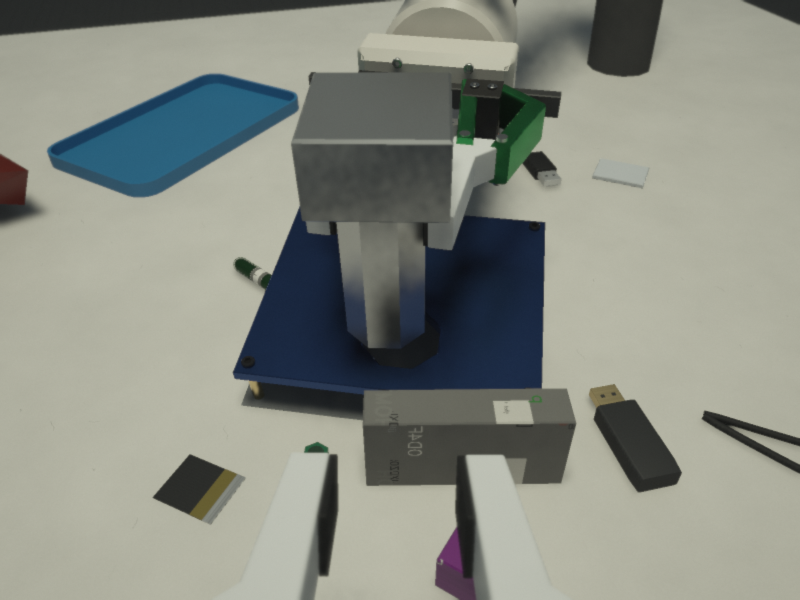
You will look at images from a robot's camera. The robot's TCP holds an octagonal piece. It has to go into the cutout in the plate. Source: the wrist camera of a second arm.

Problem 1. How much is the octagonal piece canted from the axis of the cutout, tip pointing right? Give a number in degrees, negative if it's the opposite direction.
-1
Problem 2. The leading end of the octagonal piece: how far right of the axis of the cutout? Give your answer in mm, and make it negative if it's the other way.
-6.2
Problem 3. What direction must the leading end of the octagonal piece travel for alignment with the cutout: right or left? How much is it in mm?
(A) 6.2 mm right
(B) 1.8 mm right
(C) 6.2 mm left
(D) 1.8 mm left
A
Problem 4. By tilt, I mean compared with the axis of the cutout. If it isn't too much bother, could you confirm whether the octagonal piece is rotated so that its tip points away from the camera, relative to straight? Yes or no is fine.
No
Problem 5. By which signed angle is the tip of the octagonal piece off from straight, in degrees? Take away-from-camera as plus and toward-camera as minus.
-5°
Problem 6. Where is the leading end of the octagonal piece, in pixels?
(386, 320)
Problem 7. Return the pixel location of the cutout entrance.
(402, 336)
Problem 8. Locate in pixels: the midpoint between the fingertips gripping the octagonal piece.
(377, 225)
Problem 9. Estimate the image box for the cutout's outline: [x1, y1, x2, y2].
[363, 307, 440, 367]
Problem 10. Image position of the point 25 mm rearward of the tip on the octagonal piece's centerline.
(384, 276)
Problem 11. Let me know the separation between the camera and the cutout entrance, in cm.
29.2 cm
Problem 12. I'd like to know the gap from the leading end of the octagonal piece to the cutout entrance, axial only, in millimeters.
10.3
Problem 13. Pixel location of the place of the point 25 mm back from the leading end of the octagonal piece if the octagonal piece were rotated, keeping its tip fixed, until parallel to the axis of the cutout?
(384, 280)
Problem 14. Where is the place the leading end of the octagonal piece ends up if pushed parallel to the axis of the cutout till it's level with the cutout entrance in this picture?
(387, 335)
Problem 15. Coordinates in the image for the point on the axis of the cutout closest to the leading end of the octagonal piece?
(401, 321)
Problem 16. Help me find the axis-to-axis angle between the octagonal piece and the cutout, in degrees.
5
